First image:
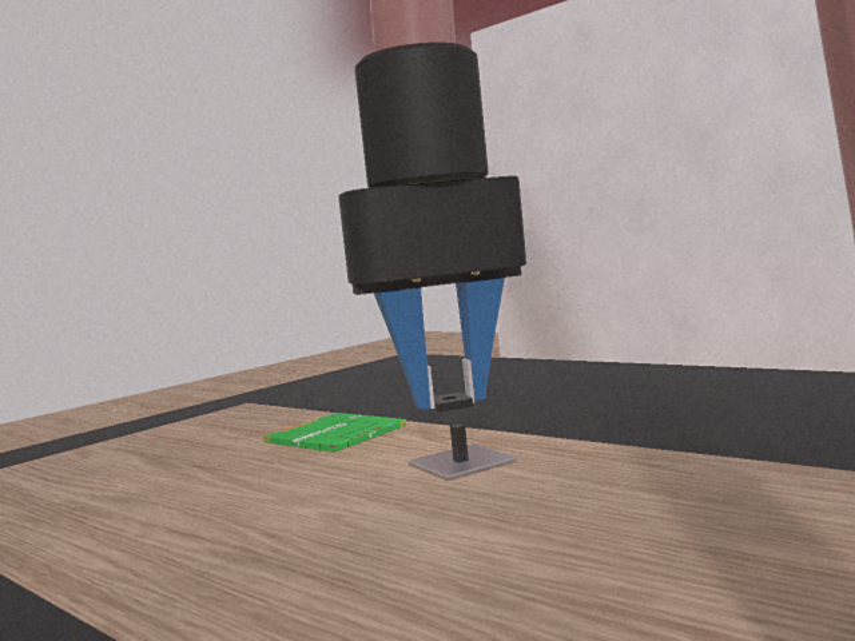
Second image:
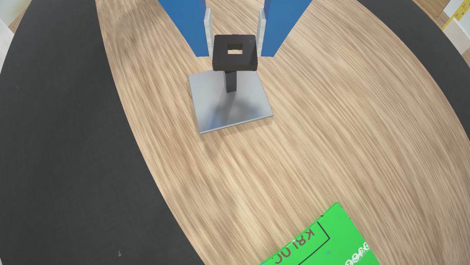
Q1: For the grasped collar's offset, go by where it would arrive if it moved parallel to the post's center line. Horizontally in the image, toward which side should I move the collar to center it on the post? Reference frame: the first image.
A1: The right.
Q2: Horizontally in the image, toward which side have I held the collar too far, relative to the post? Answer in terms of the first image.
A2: The left.
